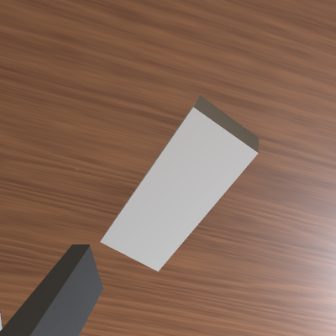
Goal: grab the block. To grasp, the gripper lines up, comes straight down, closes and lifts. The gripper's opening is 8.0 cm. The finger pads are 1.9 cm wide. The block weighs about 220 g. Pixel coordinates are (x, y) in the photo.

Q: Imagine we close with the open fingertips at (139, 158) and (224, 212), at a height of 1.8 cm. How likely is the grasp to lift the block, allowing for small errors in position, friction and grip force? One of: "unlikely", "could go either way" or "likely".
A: likely
